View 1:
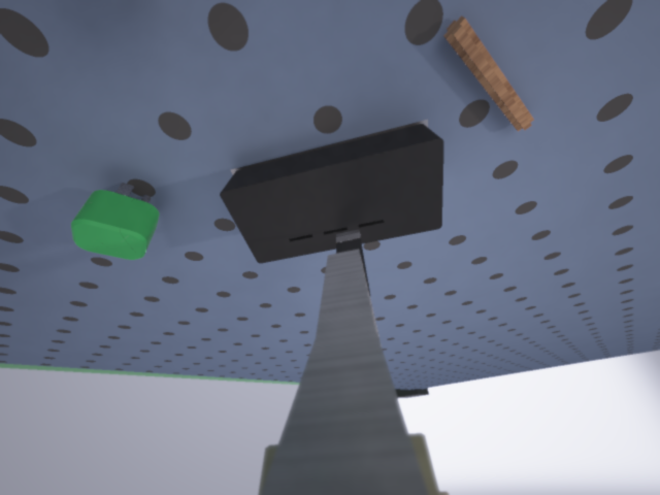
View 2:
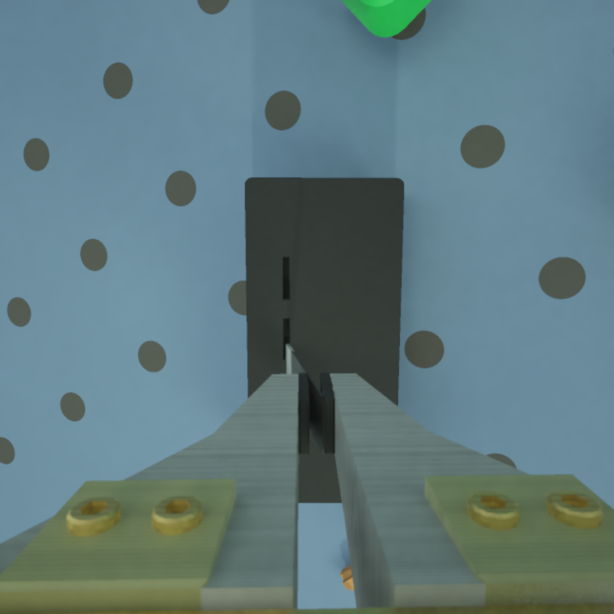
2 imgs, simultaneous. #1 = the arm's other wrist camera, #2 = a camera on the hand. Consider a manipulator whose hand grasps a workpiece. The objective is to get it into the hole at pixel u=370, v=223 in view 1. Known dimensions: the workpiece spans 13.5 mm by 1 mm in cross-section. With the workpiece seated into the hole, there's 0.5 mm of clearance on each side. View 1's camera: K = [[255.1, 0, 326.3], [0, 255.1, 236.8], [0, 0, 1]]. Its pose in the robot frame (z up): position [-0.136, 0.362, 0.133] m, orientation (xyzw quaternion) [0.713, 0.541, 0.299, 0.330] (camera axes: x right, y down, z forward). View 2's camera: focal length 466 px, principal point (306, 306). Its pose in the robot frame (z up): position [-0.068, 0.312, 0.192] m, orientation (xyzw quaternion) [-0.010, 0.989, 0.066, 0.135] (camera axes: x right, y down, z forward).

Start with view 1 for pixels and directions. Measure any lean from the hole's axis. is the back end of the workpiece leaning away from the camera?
no
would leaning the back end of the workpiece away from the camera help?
yes
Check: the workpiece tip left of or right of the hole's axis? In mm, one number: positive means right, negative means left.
-14
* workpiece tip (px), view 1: (347, 232)
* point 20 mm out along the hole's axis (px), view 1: (376, 245)
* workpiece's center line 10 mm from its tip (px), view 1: (348, 240)
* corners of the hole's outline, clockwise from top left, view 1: (358, 225), (383, 219), (383, 222), (358, 227)
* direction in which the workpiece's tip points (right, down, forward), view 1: [0.04, -0.46, 0.89]
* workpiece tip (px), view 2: (287, 363)
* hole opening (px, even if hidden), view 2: (286, 397)
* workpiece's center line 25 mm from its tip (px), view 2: (300, 384)
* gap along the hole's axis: 5 mm
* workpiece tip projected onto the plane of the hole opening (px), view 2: (288, 359)
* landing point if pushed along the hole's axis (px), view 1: (347, 227)
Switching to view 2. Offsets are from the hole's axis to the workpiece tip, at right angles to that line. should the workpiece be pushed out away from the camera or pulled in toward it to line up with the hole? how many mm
pushed out away from the camera, 14 mm
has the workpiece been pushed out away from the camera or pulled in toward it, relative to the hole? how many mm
pulled in toward the camera, 14 mm
